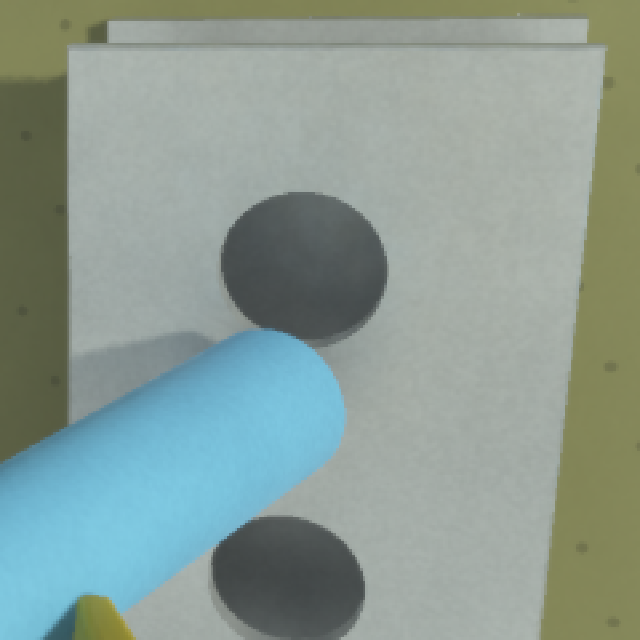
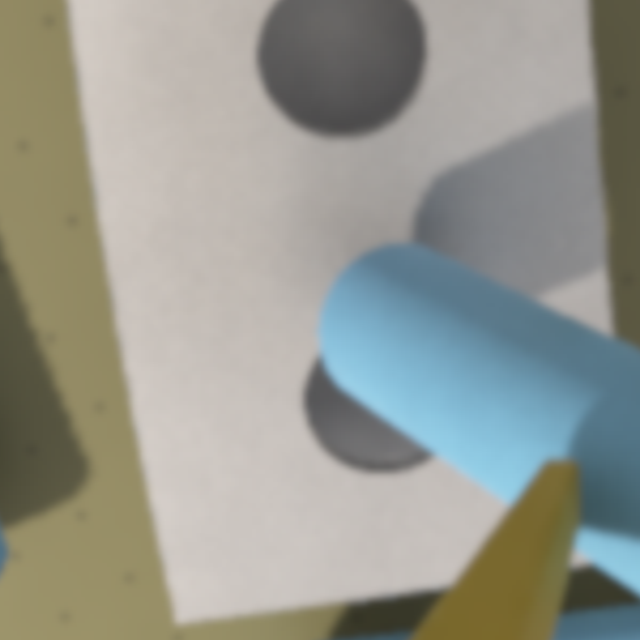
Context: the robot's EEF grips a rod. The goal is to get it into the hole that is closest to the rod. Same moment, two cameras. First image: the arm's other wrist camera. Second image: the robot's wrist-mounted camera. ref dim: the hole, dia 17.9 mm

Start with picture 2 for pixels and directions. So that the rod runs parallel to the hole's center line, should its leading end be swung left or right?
Right
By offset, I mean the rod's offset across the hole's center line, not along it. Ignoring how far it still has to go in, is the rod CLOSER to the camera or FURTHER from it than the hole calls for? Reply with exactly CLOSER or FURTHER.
CLOSER
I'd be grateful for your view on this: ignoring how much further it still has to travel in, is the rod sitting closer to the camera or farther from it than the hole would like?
closer
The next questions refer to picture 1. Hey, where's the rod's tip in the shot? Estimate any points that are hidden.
(278, 399)
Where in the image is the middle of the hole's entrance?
(300, 271)
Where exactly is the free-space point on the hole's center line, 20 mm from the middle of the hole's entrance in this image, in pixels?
(282, 327)
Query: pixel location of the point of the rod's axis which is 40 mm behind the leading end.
(66, 535)
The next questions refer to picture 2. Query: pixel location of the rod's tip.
(386, 318)
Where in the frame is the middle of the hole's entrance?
(384, 399)
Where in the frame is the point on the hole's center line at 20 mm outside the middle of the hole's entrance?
(400, 477)
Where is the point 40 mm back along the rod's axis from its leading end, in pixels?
(596, 441)
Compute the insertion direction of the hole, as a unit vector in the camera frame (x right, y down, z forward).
[-0.27, -0.27, 0.92]
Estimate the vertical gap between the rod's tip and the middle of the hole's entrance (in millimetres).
8 mm
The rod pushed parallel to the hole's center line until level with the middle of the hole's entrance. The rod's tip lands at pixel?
(381, 294)
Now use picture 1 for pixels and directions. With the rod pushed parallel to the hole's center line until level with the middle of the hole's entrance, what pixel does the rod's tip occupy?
(285, 375)
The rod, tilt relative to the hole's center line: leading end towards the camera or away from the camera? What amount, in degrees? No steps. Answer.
Towards, 6.0°
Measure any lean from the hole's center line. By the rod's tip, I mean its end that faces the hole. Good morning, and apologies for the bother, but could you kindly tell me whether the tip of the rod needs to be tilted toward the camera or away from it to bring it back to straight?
Away
